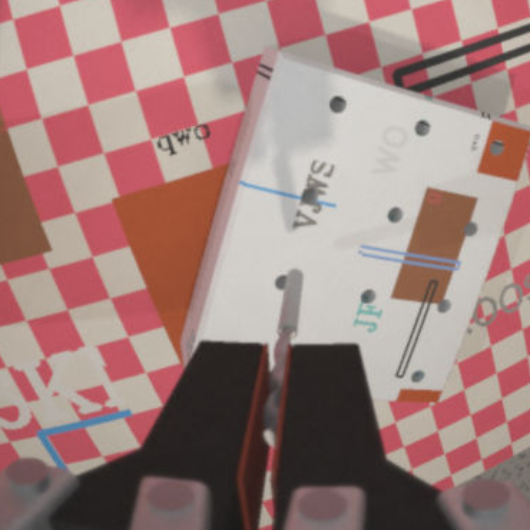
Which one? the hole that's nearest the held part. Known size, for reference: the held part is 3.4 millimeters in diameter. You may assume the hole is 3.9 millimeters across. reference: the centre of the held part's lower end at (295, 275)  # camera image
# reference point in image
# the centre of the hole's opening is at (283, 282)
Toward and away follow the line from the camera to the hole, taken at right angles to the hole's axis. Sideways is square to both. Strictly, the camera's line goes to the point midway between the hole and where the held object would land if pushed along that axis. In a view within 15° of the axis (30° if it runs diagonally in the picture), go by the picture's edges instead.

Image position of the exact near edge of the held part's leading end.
(291, 268)
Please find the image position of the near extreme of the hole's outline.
(279, 275)
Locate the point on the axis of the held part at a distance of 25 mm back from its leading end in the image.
(286, 335)
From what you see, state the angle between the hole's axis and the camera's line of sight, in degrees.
27°
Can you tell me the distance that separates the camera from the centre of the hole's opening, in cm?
14.1 cm
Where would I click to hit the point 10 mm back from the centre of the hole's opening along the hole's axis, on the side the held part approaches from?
(293, 301)
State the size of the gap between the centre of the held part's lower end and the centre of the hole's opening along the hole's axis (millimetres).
11.0 mm
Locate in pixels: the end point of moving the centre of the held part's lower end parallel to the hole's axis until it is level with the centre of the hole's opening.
(283, 256)
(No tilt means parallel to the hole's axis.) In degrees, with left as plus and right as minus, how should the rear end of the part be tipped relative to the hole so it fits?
-15°
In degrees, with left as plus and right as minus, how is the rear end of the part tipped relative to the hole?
+15°
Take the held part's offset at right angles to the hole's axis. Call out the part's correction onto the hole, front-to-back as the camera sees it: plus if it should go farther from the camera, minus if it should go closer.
+5.9 mm
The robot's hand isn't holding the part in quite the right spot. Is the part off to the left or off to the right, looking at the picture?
It's off to the right.
